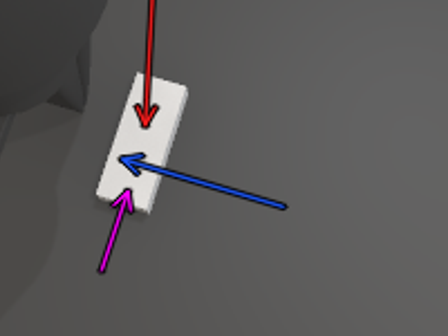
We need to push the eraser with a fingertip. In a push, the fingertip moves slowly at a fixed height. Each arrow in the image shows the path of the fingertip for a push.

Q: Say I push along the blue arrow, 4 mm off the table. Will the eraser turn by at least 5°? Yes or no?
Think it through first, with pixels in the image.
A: The push goes from [283, 206] to [122, 159].
In the image, it goes mostly left.
The center of mass is at [143, 143].
The push's line passes below the center of mass.
Pushing left, below the center of mass, turns it clockwise.
Answer: Yes
